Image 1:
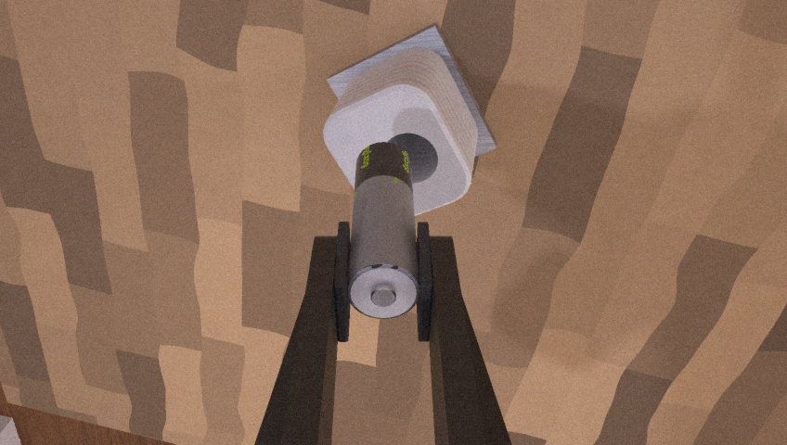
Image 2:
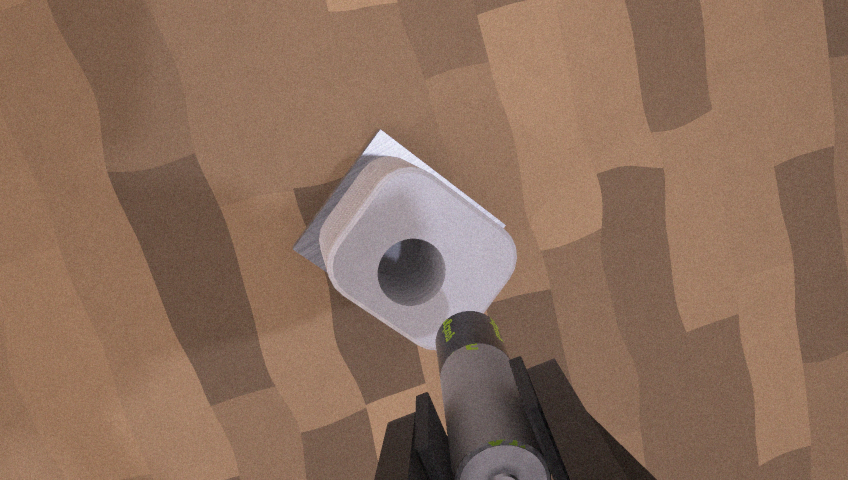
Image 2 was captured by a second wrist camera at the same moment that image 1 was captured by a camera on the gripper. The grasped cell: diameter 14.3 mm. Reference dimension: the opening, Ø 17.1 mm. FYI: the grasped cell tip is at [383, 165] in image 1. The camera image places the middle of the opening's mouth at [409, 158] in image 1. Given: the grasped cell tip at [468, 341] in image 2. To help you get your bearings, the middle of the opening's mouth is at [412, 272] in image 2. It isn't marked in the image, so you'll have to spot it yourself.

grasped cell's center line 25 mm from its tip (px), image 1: [383, 220]
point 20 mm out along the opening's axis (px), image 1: [398, 193]
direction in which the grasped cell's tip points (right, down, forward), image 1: [-0.01, -0.57, 0.82]
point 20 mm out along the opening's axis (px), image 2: [429, 295]
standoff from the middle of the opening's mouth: 25.1 mm
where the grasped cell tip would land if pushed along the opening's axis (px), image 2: [441, 306]
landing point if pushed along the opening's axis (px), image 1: [399, 123]
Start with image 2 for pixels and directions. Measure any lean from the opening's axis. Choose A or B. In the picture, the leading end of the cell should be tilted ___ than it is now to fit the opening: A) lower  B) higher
A
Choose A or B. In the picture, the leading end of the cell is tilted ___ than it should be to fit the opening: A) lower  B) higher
B
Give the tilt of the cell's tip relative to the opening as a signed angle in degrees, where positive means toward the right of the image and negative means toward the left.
+10°
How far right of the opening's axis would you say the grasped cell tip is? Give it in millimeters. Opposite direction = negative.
7.5
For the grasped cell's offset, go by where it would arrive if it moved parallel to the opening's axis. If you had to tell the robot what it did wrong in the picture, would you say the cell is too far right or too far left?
I'd say it's too far right.
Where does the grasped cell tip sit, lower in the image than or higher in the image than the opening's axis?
lower
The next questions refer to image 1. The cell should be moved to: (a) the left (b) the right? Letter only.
b
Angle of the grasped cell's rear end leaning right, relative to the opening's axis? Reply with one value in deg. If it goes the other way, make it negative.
10
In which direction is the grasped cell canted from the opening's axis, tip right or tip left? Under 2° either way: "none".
left
